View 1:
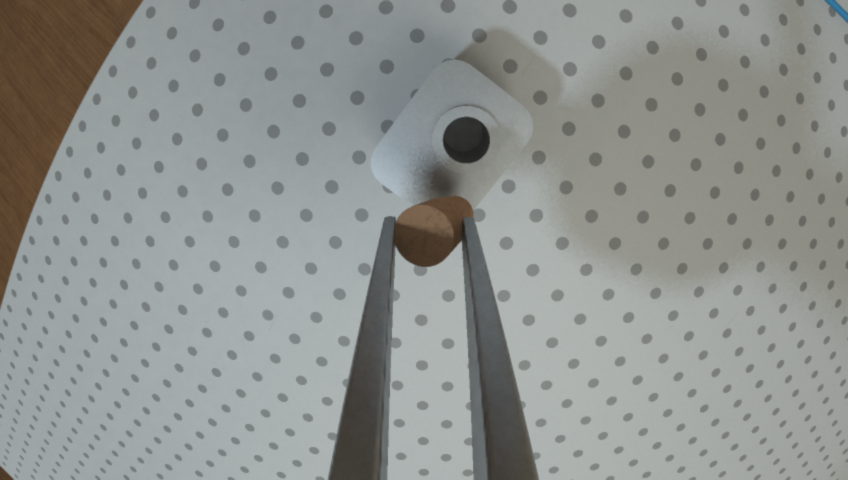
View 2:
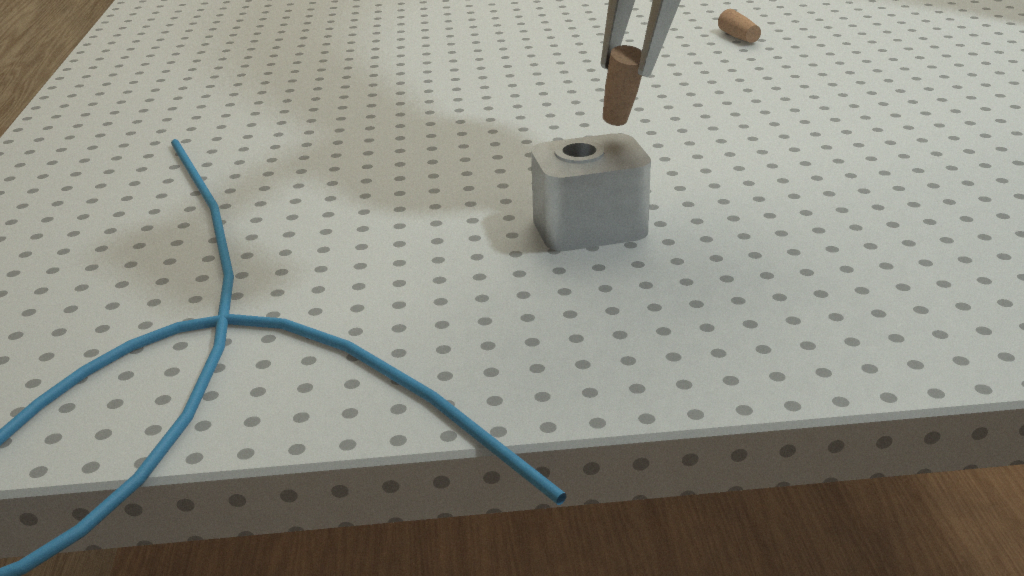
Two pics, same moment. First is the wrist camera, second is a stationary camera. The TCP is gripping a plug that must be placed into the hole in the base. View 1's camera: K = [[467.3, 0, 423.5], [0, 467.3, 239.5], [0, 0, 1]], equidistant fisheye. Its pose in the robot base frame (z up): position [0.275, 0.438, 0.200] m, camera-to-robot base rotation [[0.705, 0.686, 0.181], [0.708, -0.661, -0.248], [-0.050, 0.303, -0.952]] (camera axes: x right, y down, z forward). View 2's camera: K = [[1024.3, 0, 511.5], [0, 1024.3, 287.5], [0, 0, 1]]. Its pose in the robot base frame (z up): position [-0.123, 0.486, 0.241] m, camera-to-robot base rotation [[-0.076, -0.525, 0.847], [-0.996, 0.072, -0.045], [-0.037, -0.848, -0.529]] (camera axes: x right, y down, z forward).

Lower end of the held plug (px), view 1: [455, 213]
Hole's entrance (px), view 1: [466, 140]
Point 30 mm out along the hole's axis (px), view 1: [471, 151]
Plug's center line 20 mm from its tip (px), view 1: [437, 226]
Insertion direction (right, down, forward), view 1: [0.05, -0.30, 0.95]
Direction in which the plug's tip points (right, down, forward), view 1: [0.30, -0.22, 0.93]
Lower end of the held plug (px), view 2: [614, 118]
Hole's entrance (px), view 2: [579, 149]
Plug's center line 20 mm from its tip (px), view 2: [623, 80]
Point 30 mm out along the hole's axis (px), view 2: [579, 85]
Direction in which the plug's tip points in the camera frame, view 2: [-0.11, 0.70, 0.70]
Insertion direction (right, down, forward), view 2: [0.04, 0.85, 0.53]
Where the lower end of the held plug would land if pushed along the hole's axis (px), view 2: [614, 135]
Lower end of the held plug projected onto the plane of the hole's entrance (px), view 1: [455, 207]
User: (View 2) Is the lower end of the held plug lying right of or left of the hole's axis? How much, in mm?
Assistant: Right, 15.6 mm
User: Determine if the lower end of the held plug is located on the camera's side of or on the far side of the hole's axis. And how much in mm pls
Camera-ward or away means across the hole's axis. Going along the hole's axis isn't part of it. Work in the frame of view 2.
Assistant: Far side, 15.8 mm
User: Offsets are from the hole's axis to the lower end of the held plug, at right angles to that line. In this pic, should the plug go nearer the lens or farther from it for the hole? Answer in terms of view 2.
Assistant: Nearer
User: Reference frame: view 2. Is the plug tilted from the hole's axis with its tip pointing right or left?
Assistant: Left
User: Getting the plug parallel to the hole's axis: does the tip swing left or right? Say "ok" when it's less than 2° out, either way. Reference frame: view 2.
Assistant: Right
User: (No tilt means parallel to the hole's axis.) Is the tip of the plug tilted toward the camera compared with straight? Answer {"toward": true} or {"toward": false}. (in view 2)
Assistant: {"toward": false}
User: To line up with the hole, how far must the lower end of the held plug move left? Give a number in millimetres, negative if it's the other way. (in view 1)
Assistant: -3.3
